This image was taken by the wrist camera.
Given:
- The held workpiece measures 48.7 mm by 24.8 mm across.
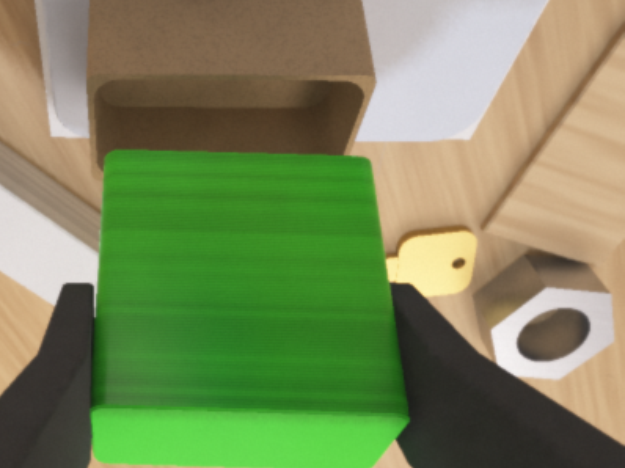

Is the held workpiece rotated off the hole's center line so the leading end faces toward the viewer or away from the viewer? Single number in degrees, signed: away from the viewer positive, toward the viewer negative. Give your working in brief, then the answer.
If it were straight, the held workpiece would be seen about 53° from end-on
It's seen about 51° from end-on
Its back end leans 53 - 51 = 2° toward the viewer, so its leading end points away from the viewer
=> 2
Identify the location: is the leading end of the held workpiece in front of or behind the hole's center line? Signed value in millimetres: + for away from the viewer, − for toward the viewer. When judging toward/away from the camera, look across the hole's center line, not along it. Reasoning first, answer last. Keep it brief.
Leading end at (231, 195), hole at (223, 133)
Gap along the axis ≈ 20.4 mm
Pushed straight in, it lands at (226, 114)
Its miss has a component of 17.9 px toward the viewer
Scale that way ≈ 3.33 px/mm
Offset = 17.9 / 3.33 = 5.4 mm
=> -5.4
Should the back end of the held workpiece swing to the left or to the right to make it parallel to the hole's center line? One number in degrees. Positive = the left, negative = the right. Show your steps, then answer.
Leading end at (231, 195)
50 mm back along its center line: (240, 436)
If it were straight, that would be at (247, 440)
The difference has a component of 6.3 px to the left
At about 6.15 px/mm, that's 6.3 / 6.15 = 1.0 mm
Its back end leans asin(1.0 / 50) = 1° that way, so its leading end points to the right
=> -1
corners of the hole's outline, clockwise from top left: (92, 79), (371, 80), (334, 179), (97, 177)
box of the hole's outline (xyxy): [92, 79, 371, 179]
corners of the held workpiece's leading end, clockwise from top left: (104, 147), (375, 154), (342, 237), (106, 231)
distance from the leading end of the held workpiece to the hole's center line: 5.4 mm
